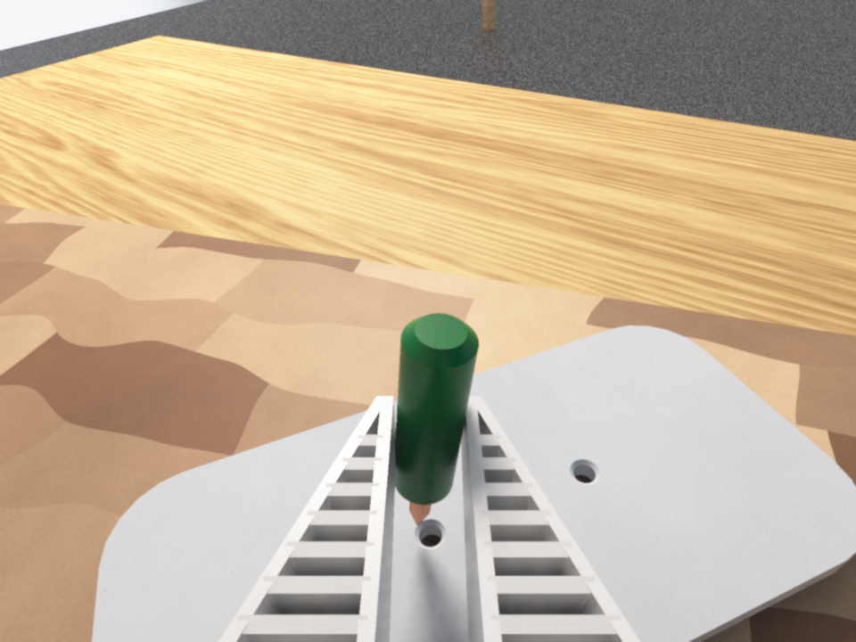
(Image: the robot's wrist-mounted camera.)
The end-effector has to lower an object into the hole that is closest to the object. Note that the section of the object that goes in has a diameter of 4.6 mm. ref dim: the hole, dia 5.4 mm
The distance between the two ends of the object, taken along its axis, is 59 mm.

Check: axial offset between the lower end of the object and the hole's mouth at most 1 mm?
no
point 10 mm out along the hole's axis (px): (427, 510)
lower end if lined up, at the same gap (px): (429, 525)
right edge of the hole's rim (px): (441, 531)
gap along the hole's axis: 3.8 mm

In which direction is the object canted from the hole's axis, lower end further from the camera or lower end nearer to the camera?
further

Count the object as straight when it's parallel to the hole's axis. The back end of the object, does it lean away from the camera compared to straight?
No
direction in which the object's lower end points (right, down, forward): [-0.07, 0.75, 0.66]
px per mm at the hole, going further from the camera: 4.2

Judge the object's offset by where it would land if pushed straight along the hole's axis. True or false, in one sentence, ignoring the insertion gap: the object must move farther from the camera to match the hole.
False, it must not move farther from the camera.

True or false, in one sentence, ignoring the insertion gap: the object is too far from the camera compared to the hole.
True, it is too far from the camera.
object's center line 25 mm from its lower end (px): (425, 459)
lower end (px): (417, 524)
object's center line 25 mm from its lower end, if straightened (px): (407, 458)

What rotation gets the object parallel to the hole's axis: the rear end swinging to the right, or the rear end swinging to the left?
left

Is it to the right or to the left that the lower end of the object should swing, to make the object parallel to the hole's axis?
right
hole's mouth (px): (430, 533)
